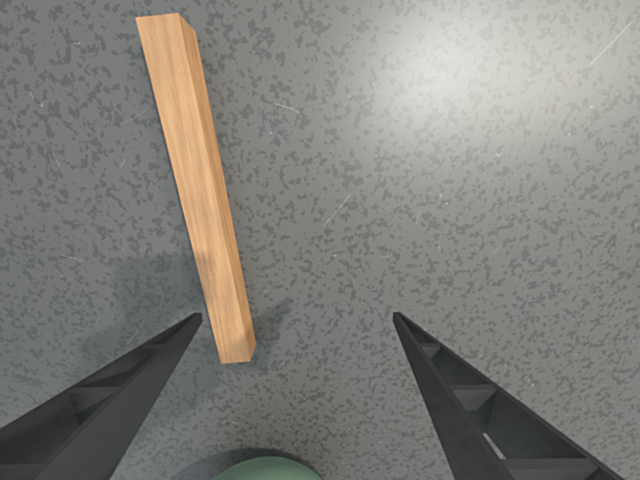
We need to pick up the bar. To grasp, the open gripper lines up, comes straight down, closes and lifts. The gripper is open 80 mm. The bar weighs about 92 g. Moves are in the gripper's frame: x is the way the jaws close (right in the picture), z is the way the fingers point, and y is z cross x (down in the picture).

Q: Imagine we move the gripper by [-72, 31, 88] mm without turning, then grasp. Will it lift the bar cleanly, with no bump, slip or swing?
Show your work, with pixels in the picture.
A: Open fingertips: [163, 286] and [265, 285]
Their height above the table: 28 mm
Way in: clear.
Between the pads: nothing. They close 5 mm short of it.
Answer: No.

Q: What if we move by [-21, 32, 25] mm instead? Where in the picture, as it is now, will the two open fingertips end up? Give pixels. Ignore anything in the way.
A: [191, 341] and [337, 341]

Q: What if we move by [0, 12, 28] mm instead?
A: [227, 306] and [375, 306]

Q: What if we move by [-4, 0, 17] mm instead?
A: [209, 296] and [374, 295]

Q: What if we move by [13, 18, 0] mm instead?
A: [236, 353] and [417, 352]

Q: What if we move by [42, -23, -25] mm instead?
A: [297, 295] and [558, 295]

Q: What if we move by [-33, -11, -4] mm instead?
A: [108, 298] and [314, 297]

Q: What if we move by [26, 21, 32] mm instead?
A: [277, 317] and [418, 316]
